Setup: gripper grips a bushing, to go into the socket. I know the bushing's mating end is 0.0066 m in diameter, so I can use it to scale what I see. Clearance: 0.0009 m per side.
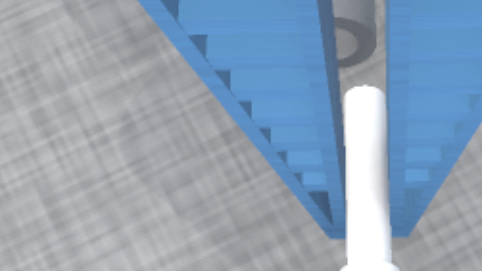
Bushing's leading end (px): [364, 98]
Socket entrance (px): [330, 44]
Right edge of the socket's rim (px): [357, 43]
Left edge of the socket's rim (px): [303, 44]
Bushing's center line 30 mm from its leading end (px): [369, 268]
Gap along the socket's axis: 7.3 mm
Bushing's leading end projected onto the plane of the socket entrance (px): [363, 58]
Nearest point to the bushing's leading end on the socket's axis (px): [331, 85]
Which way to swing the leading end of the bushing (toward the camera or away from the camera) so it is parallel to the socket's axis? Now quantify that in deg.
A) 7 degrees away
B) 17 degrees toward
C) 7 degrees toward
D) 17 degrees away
C
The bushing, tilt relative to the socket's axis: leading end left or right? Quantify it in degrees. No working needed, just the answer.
Right, 1 degree
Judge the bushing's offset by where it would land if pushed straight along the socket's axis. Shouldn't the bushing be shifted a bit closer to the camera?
Yes
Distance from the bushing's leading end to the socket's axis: 6.7 mm
